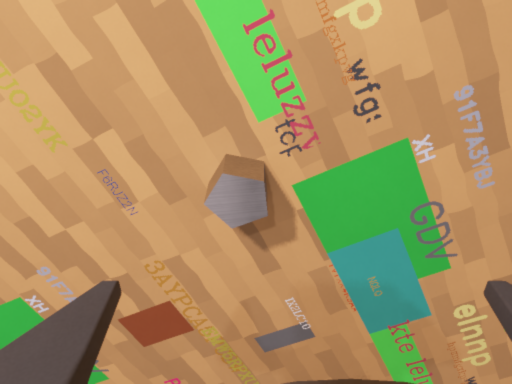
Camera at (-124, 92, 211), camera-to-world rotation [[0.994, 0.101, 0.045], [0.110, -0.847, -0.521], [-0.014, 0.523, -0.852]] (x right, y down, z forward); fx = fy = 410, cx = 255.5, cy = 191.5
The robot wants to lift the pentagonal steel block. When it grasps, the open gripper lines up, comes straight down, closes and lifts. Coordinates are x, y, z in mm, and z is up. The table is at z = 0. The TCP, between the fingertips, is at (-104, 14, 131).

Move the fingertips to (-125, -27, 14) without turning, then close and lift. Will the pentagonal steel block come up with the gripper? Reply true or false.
true

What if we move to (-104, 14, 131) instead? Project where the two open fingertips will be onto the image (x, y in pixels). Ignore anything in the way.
(120, 286) and (485, 286)

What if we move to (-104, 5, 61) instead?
(170, 183) and (400, 183)
